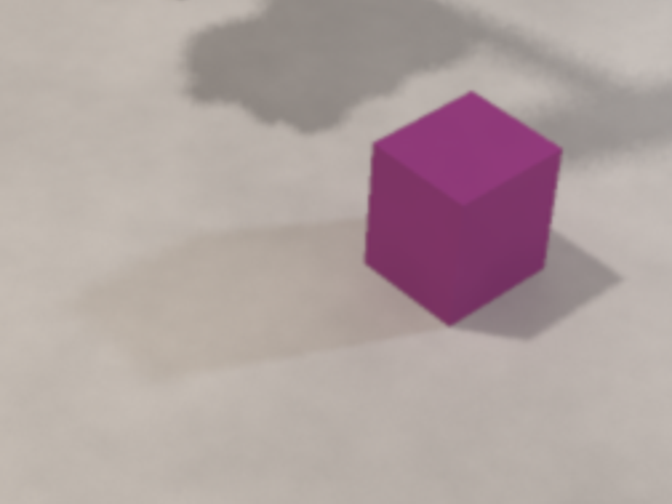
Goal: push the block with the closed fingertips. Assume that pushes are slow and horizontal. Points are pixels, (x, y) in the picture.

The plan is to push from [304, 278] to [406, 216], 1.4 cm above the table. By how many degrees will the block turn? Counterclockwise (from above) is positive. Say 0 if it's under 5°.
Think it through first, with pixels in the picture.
In the picture, it goes mostly right.
The center of mass is at [460, 207]. Projected to the push's height, it's at [457, 232].
The push's line passes above the center of mass.
Pushing right, above the center of mass, turns it clockwise.
Answer: -58
